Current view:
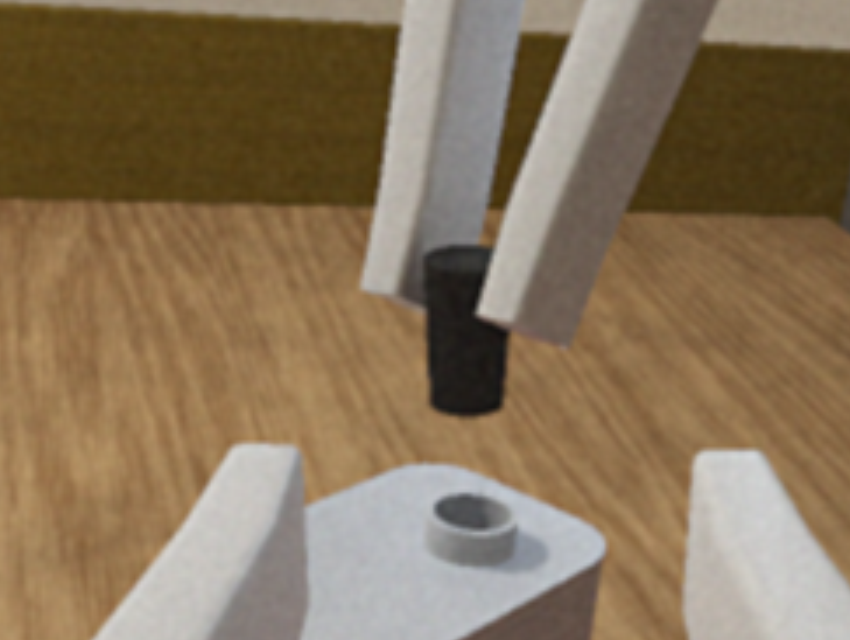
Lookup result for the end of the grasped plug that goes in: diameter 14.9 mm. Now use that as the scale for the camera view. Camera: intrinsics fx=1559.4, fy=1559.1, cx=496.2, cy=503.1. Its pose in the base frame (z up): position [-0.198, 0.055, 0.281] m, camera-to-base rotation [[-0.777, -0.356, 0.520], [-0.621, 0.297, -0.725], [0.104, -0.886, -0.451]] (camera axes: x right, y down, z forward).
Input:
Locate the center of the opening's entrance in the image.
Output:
[472, 512]
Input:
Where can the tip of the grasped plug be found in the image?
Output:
[466, 402]
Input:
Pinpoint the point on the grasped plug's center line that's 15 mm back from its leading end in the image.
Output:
[467, 323]
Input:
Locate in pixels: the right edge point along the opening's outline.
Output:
[512, 516]
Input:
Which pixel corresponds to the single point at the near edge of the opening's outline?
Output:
[471, 530]
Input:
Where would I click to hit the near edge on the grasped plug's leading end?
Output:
[464, 417]
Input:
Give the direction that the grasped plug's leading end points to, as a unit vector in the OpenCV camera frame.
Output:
[-0.03, 0.90, 0.44]
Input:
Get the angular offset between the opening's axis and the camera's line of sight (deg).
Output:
63
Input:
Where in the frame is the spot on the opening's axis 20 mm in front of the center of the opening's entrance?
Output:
[483, 416]
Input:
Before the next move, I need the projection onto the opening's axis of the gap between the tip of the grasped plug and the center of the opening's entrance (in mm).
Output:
25.4
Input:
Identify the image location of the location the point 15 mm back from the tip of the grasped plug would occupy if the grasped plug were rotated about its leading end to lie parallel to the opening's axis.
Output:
[474, 324]
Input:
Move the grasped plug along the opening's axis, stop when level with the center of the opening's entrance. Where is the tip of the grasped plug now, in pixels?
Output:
[453, 527]
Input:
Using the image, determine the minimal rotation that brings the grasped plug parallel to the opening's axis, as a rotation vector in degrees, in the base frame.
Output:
[2, -4, 0]
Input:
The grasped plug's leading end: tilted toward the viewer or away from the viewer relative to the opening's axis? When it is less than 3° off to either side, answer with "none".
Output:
none
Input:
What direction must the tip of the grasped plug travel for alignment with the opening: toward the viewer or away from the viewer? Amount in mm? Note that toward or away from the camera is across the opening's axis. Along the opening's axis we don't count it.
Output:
7.1 mm away
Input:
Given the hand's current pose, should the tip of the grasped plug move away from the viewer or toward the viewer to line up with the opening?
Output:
Away
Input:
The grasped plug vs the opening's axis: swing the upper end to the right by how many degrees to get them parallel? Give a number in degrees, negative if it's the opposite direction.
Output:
+5
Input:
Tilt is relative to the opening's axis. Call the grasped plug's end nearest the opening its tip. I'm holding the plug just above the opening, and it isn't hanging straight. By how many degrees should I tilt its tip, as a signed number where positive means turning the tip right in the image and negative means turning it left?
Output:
-5°
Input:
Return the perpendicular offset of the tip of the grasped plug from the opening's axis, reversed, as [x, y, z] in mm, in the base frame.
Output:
[1.6, -7.6, 0.0]
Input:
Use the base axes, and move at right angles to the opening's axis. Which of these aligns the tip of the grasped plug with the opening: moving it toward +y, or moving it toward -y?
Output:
-y
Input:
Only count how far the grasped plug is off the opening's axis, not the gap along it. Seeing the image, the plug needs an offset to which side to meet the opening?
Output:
The right
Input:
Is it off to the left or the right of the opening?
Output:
left
